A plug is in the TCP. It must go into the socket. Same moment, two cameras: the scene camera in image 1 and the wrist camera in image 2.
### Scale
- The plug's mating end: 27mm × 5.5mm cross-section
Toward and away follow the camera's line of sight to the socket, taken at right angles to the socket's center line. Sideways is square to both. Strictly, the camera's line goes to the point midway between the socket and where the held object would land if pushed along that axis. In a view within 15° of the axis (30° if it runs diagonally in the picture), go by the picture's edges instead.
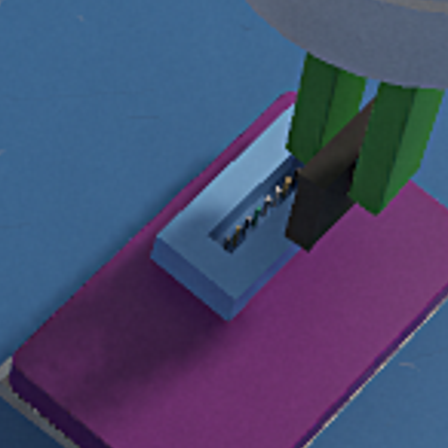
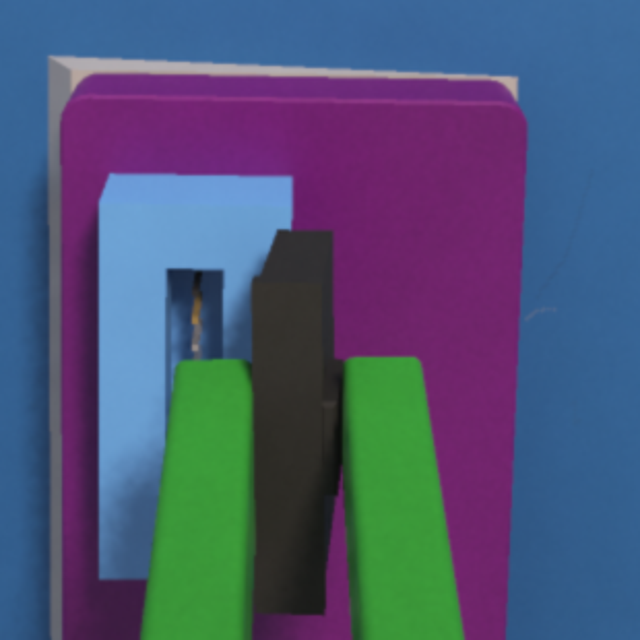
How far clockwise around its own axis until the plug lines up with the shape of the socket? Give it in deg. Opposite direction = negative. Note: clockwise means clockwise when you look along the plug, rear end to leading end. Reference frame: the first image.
2

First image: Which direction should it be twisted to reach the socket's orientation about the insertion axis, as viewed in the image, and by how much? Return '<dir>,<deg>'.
clockwise,2

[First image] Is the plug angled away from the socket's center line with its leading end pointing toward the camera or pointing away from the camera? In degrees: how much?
Toward, 7°
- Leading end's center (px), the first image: (337, 202)
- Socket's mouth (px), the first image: (264, 199)
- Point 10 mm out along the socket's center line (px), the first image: (273, 174)
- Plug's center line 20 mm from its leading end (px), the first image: (356, 137)
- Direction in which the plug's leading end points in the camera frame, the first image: [-0.09, 0.64, 0.76]
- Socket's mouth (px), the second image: (193, 396)
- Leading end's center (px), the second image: (306, 364)
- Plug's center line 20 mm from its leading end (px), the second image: (288, 447)
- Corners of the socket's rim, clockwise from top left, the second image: (165, 268), (223, 269), (220, 520), (164, 519)
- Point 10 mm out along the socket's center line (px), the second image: (186, 445)
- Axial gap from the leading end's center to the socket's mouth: 5.6 mm
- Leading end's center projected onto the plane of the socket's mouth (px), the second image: (305, 340)
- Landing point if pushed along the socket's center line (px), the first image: (331, 216)

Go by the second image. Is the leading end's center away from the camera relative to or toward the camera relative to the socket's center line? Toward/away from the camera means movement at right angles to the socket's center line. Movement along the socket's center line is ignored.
Toward

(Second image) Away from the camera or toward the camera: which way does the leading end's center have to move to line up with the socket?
Away
